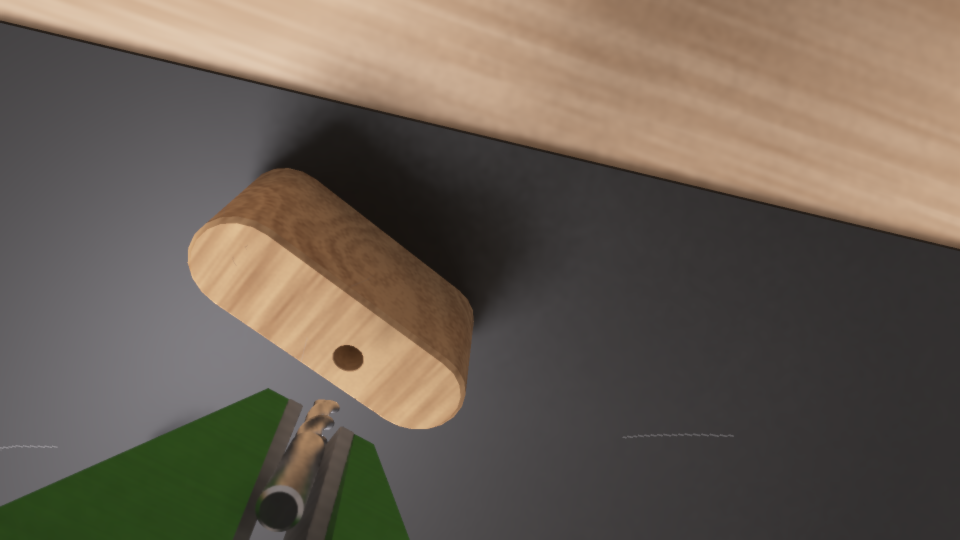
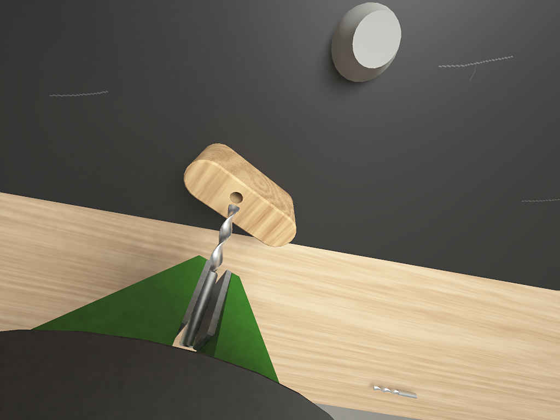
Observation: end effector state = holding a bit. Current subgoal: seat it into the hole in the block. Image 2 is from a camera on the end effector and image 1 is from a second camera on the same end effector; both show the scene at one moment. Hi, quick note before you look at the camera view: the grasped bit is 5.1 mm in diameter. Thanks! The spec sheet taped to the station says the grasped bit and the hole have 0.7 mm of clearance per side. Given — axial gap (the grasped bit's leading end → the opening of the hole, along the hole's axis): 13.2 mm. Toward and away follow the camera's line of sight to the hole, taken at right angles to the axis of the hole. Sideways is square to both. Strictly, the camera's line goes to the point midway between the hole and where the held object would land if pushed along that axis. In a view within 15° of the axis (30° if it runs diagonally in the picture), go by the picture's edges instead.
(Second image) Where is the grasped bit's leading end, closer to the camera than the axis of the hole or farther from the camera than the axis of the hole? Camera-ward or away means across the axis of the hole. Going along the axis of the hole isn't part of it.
Closer
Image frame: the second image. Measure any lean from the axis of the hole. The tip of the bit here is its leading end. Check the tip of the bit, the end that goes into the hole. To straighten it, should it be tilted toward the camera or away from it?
Away from it
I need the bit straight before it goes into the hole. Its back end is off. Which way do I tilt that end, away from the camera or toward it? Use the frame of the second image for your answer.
Toward the camera.
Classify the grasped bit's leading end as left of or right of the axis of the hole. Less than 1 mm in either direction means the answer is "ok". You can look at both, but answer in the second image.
ok
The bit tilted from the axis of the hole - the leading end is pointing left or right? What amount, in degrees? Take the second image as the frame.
1° right
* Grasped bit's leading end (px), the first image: (326, 406)
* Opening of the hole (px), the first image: (348, 358)
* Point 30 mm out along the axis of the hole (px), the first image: (306, 459)
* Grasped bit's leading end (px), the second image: (234, 206)
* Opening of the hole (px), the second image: (236, 198)
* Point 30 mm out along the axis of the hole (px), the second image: (225, 231)
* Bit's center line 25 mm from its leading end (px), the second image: (216, 258)
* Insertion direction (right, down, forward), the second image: [-0.01, -0.48, 0.87]
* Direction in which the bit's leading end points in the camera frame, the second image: [0.18, -0.82, 0.55]
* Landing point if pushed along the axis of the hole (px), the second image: (238, 194)
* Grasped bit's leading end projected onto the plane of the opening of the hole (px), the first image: (343, 366)
